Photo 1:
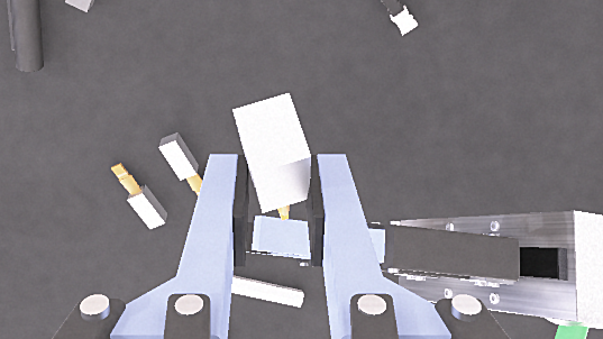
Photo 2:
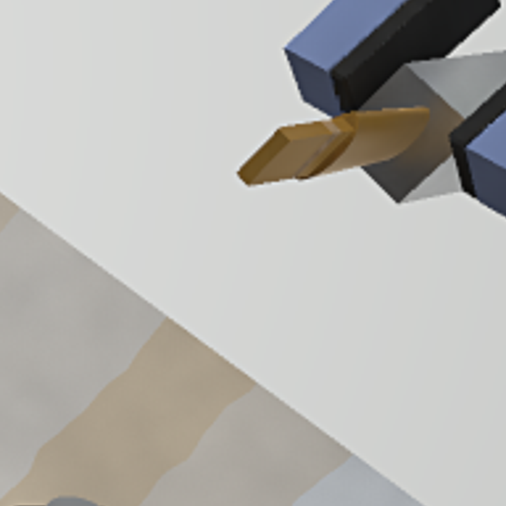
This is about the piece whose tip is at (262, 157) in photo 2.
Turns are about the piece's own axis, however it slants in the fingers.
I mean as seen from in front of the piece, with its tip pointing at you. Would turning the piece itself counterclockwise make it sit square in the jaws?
yes
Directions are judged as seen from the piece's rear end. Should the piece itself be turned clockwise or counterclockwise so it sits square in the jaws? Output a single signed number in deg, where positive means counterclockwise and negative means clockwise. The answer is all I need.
-17.0
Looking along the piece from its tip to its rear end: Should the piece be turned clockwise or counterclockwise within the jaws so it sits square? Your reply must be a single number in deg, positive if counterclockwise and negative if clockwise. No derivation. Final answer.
17.0
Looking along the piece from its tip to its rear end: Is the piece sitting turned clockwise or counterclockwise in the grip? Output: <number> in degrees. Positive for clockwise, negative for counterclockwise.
17.0
